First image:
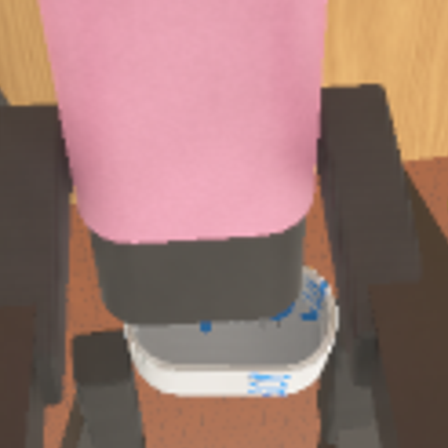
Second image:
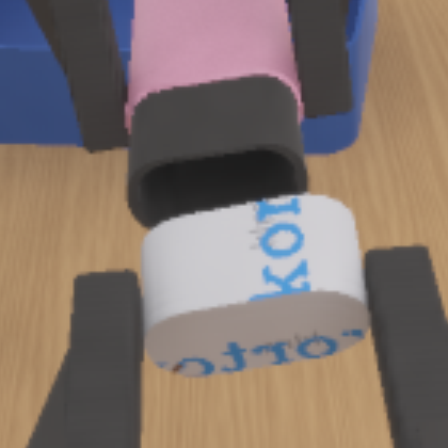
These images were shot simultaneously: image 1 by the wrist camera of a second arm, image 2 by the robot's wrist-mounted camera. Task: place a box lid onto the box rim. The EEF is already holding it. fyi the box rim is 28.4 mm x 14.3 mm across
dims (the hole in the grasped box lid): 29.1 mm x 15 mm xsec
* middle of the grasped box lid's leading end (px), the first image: (230, 314)
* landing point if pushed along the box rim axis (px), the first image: (229, 269)
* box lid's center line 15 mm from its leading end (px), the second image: (255, 326)
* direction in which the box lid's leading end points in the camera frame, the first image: [-0.01, -0.38, -0.93]
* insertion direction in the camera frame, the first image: [-0.04, -0.62, -0.79]

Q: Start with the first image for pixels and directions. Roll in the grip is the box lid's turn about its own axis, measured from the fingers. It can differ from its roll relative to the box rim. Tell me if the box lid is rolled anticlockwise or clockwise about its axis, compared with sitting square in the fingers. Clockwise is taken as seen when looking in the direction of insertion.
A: anticlockwise

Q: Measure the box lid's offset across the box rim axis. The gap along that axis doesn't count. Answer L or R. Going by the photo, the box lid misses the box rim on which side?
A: R
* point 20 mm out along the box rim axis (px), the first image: (204, 347)
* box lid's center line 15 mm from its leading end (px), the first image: (228, 338)
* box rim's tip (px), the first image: (200, 278)

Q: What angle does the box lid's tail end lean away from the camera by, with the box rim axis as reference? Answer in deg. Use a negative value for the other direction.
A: 16

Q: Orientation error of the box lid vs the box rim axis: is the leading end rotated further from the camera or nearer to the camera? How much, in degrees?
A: nearer, 16°
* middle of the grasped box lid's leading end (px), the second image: (247, 240)
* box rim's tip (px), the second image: (217, 190)
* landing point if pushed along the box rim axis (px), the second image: (244, 192)

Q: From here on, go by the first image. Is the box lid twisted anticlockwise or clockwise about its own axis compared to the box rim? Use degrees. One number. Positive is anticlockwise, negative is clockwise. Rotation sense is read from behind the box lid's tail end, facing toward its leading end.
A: 4

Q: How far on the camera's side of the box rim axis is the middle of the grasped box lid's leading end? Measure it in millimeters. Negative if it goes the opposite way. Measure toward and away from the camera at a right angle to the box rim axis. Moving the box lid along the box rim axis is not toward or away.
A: -1.2

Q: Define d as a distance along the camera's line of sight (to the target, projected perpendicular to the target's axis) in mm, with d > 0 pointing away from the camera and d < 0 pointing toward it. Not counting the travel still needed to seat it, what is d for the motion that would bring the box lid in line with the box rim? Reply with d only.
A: -1.2

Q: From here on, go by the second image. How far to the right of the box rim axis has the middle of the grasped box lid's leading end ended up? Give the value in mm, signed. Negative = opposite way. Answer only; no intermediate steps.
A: 4.2
